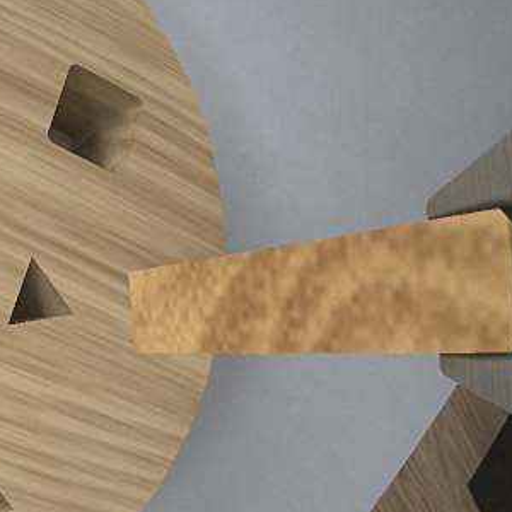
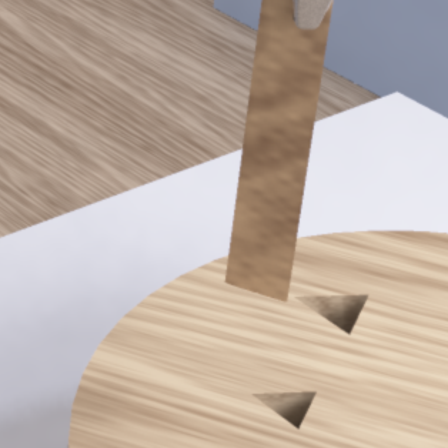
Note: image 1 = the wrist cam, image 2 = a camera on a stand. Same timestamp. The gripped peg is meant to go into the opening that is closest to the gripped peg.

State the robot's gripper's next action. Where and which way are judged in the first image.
Turn the gripped peg 26.1° clockwise, as seen from its tail end. Move the gripped peg 5.0 mm up in the image and 9.0 mm closer to the camera. Then guide it straight in.
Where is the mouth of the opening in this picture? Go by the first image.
(38, 298)
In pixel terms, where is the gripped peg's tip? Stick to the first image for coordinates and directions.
(149, 311)
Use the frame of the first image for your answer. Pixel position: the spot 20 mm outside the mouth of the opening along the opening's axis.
(80, 292)
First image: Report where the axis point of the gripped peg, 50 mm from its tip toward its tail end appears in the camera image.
(338, 295)
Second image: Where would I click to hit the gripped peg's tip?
(262, 285)
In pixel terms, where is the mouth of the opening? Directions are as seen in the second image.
(289, 404)
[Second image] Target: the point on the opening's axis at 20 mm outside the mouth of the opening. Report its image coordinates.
(300, 334)
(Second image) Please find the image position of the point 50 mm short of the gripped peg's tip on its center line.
(290, 87)
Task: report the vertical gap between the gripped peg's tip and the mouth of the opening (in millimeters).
30.0 mm
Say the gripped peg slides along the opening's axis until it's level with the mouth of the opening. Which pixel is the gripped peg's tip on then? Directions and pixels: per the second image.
(247, 392)
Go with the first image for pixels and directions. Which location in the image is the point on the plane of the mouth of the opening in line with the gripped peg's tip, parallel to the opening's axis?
(77, 317)
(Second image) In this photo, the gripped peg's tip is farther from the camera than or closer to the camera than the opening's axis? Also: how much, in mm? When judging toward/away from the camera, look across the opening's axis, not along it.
farther, 2.3 mm
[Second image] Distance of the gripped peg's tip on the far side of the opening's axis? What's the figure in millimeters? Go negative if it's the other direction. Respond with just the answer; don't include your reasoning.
2.3
